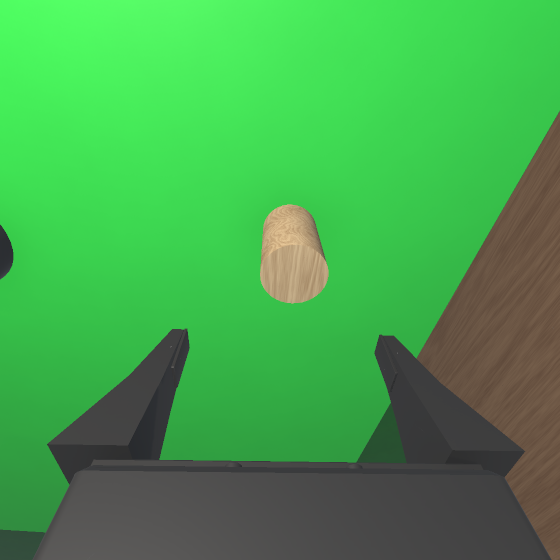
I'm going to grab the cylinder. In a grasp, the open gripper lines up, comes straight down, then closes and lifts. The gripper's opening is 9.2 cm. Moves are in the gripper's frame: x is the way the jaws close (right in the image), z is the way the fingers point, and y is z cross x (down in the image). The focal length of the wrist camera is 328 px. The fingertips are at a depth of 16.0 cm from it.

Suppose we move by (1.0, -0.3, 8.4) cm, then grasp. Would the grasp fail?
No.

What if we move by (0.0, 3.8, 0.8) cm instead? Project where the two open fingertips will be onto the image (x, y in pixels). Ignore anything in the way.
(198, 379) and (359, 382)

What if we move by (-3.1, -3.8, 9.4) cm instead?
(166, 197) and (305, 203)

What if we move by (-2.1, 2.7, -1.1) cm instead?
(146, 391) and (331, 395)

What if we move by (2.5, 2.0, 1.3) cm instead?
(242, 350) and (406, 354)

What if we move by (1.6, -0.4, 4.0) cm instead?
(230, 286) and (386, 292)

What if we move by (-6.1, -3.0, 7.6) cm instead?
(111, 216) and (259, 222)

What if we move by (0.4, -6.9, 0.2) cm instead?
(182, 198) and (422, 209)
